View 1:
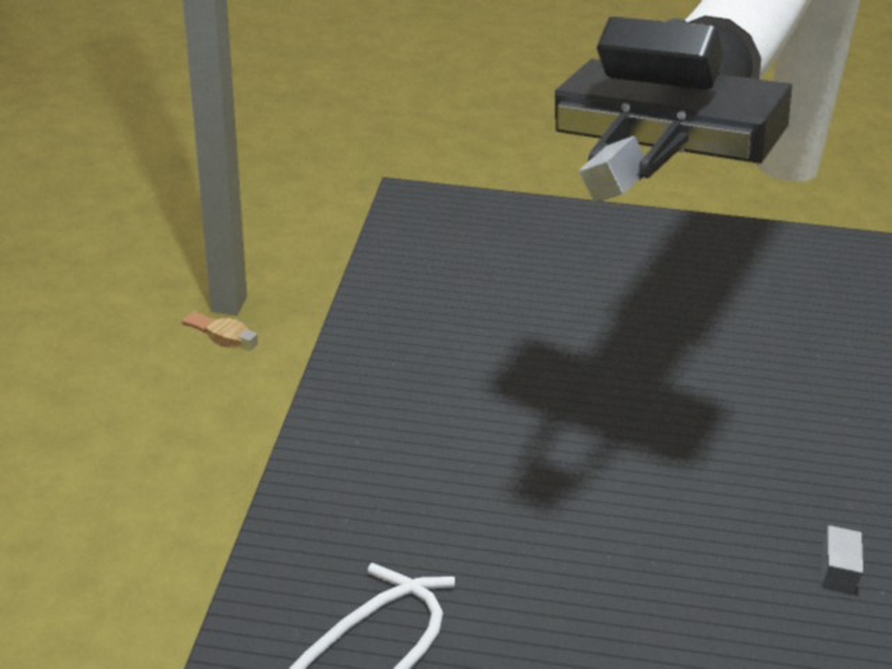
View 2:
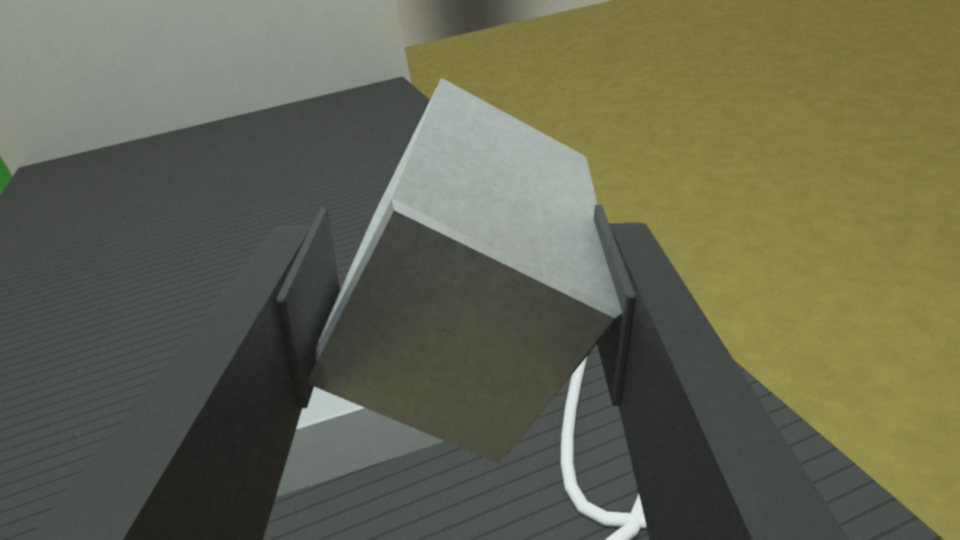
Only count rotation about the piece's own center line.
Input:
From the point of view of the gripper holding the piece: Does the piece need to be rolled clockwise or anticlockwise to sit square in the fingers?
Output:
anticlockwise

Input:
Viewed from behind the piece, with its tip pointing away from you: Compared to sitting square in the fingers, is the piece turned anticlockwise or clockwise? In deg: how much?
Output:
29° clockwise

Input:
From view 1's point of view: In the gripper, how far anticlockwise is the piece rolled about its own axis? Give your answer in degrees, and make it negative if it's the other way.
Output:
29

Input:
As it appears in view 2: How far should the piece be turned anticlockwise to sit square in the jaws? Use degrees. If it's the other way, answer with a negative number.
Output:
29
